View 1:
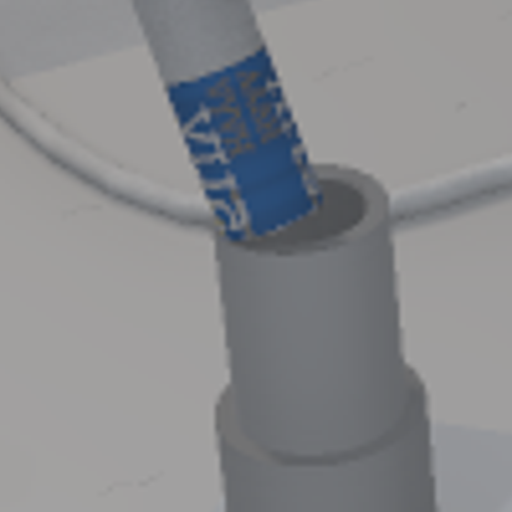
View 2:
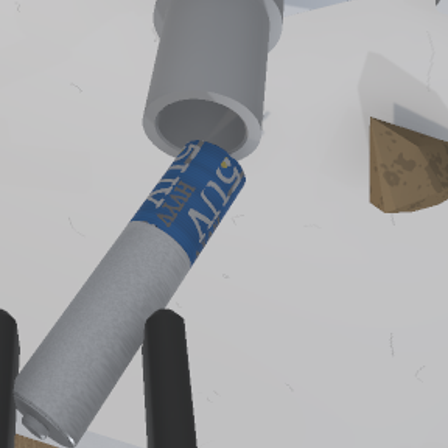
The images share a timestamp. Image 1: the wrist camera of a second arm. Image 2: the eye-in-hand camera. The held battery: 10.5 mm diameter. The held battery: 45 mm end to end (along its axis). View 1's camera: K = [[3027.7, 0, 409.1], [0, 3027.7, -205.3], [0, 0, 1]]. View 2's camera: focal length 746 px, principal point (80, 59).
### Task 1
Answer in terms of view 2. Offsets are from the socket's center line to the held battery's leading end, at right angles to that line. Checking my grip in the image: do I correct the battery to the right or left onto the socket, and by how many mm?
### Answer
Left, 2.8 mm

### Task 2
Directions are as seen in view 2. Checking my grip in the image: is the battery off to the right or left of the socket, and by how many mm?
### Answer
Right, 2.8 mm

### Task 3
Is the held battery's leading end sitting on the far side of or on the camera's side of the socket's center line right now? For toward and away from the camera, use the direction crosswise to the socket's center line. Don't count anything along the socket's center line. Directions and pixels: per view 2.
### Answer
Far side

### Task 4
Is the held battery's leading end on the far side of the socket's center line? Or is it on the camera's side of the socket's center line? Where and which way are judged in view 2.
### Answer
Far side

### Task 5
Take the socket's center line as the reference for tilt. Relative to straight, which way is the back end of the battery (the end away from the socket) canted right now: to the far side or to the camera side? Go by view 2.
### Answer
Far side

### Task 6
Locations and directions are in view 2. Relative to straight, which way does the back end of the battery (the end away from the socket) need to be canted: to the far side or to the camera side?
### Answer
Camera side

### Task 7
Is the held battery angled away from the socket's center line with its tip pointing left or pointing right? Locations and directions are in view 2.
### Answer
Right
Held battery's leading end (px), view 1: (274, 220)
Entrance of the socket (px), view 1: (300, 208)
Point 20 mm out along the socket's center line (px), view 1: (281, 26)
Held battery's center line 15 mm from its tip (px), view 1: (219, 76)
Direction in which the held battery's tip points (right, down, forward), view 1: [0.35, 0.93, 0.09]
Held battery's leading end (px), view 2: (215, 163)
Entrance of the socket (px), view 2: (200, 129)
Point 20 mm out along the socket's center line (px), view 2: (183, 248)
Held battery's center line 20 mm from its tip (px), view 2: (144, 266)
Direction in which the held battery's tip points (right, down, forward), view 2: [0.58, -0.64, 0.51]
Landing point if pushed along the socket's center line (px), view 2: (216, 153)
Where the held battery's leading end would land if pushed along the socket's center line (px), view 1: (275, 238)

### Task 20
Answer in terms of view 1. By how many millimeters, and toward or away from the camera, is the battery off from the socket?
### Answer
5.3 mm toward the camera.

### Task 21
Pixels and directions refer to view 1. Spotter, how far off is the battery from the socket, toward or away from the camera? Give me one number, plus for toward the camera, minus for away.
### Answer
+5.3 mm
